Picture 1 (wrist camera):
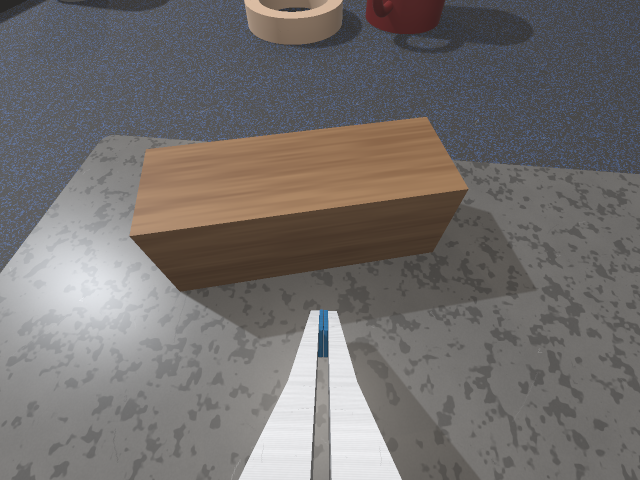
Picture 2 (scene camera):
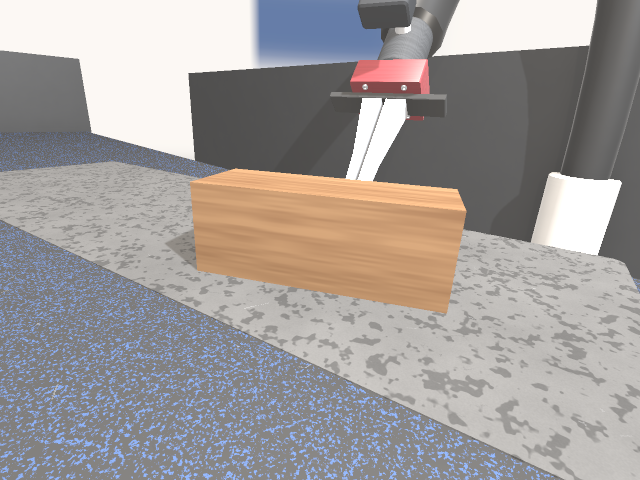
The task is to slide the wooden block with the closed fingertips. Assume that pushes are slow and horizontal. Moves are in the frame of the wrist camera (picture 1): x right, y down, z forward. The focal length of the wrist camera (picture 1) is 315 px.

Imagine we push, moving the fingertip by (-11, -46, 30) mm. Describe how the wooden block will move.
It slides along with almost no turn.
